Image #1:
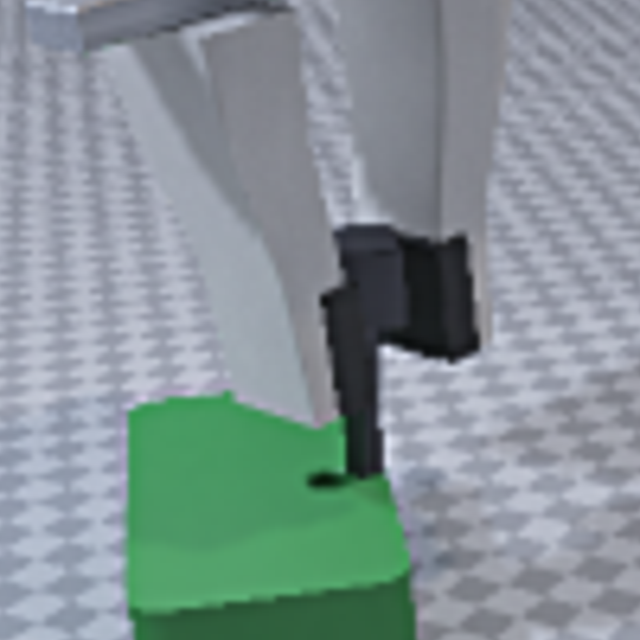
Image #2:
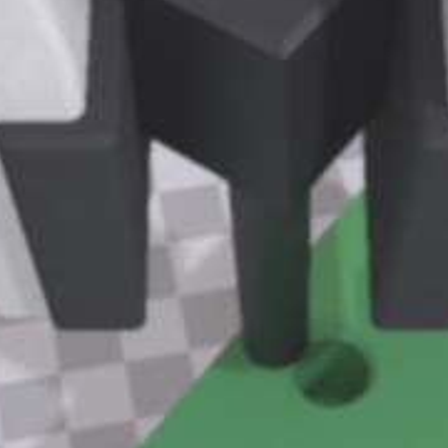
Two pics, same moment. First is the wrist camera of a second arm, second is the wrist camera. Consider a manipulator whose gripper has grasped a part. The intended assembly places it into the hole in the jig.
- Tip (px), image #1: (364, 470)
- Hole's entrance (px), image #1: (330, 478)
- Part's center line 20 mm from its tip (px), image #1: (360, 359)
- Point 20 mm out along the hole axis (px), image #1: (318, 368)
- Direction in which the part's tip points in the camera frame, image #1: [-0.01, 0.87, 0.49]
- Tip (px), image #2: (275, 340)
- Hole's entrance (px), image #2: (331, 367)
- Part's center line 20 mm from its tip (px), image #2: (269, 187)
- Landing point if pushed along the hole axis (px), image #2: (275, 342)
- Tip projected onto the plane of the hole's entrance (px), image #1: (364, 471)
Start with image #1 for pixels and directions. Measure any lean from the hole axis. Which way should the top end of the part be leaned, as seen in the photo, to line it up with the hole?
Left
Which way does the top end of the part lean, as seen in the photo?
Right
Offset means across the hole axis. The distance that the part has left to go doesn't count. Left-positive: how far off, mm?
-5.8 mm
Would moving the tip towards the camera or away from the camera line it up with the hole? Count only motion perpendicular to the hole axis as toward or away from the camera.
Towards
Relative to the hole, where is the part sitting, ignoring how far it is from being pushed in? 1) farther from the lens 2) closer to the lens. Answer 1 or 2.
1
